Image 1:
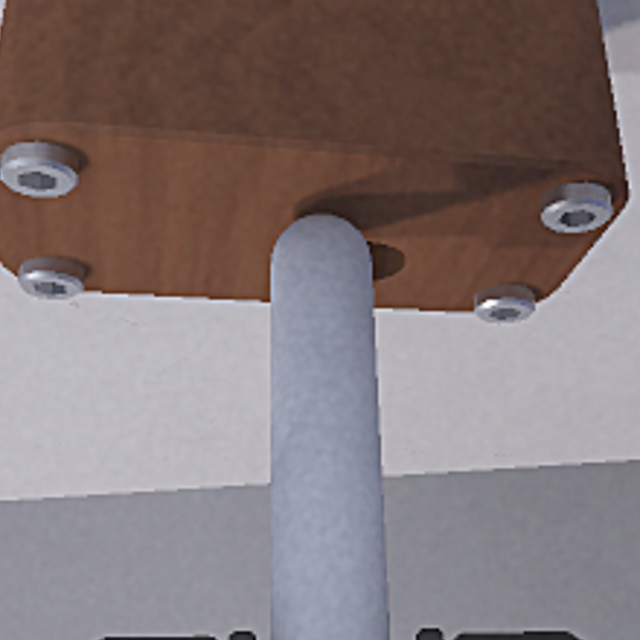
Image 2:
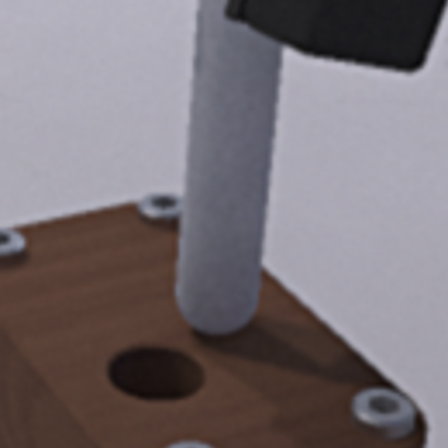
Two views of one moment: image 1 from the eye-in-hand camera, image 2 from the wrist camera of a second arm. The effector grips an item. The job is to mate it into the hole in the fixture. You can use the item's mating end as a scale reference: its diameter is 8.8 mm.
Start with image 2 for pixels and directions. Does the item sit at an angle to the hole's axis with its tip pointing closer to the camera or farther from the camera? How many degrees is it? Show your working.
If it were straight, the item would be seen about 58° from end-on
It's seen about 57° from end-on
Its back end leans 58 - 57 = 1° closer to the camera, so its tip points farther from the camera
Answer: farther, 1°
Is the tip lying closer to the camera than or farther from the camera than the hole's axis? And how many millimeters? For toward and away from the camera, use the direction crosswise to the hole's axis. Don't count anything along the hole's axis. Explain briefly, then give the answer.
Image 2: tip at (214, 326), hole at (157, 371)
Image 1: tip at (320, 219), hole at (354, 265)
Let g be the gap along the axis, d the offset away from image 2's camera, and s the offset to the right in image 2
s ≈ 5.7 mm
In image 2 it looks 5.1 mm out along the axis: 0.83 g + 0.56 d - 0.01 s = 5.1
In image 1 it looks -4.1 mm out along the axis: 0.91 g - 0.27 d - 0.31 s = -4.1
Solving: g = 0.1 mm, d = 9.0 mm
Answer: farther, 9.0 mm
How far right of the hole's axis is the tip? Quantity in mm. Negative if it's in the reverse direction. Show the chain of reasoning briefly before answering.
Tip at (214, 326), hole at (157, 371)
Gap along the axis ≈ 0.2 mm
Pushed straight in, it lands at (214, 328)
Its miss has a component of 54.1 px right
Scale that way ≈ 9.52 px/mm
Offset = 54.1 / 9.52 = 5.7 mm
Answer: 5.7
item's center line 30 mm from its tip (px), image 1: (328, 581)
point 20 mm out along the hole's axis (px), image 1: (357, 477)
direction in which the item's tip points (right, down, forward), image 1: [-0.03, -0.84, 0.55]
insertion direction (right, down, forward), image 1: [-0.01, -0.84, 0.55]
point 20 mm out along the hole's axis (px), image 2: (166, 201)
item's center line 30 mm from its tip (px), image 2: (236, 74)
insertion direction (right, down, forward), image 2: [-0.02, 0.90, 0.45]
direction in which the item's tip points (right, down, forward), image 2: [-0.03, 0.89, 0.46]
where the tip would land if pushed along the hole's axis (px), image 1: (320, 218)
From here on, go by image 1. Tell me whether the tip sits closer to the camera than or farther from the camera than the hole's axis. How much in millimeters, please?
closer, 10.2 mm
